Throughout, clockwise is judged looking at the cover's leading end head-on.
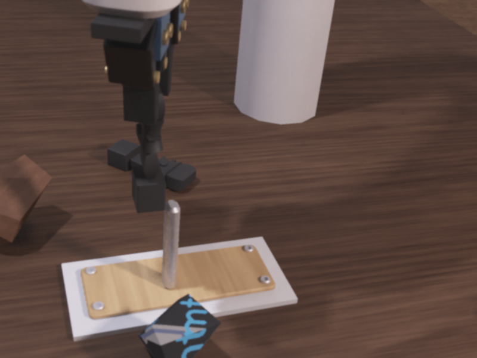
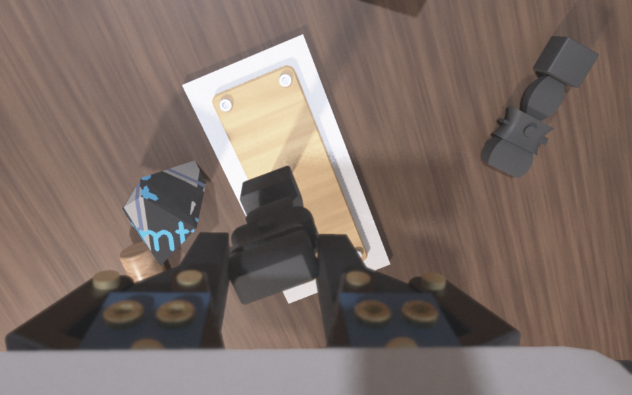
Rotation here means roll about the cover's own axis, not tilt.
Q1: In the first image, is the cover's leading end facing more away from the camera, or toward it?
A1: Away
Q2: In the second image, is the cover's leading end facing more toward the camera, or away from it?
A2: Away
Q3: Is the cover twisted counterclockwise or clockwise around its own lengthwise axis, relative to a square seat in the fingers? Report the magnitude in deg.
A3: Clockwise, 23 deg
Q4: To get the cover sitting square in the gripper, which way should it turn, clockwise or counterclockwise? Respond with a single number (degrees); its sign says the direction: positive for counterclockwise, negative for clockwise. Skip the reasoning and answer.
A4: 23
